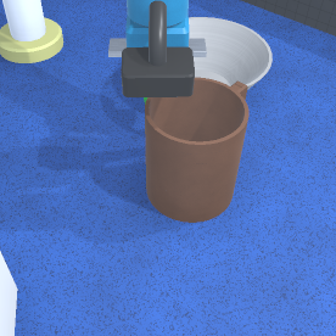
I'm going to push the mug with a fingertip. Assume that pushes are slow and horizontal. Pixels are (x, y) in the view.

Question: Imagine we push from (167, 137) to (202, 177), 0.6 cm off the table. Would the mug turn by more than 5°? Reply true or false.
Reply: true
